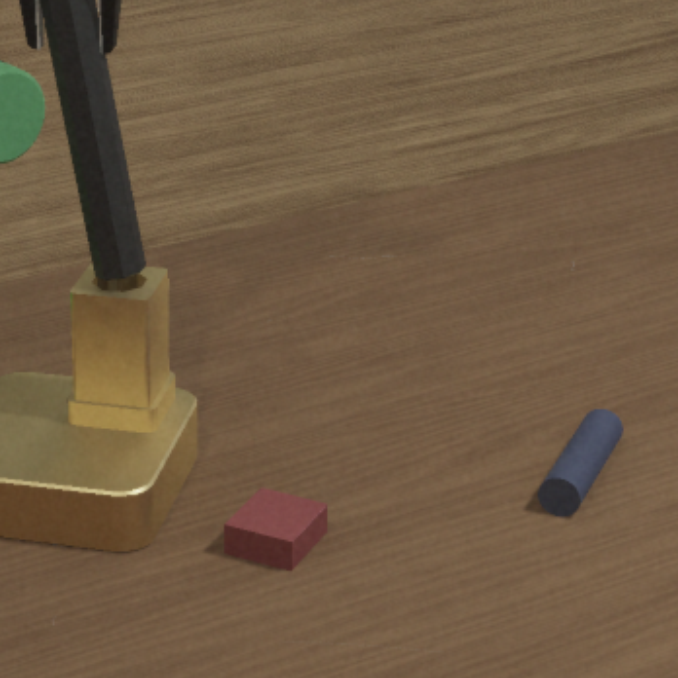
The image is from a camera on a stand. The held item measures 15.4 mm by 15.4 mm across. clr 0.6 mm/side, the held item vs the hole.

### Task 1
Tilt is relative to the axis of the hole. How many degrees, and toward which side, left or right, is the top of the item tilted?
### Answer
9 degrees, left
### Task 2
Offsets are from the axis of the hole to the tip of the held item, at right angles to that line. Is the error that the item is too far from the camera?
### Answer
No
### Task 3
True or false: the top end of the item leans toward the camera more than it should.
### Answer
False
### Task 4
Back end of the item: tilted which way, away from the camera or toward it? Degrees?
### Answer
Away from the camera, 6°
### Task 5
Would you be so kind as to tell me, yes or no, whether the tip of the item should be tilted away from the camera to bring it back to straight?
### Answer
Yes
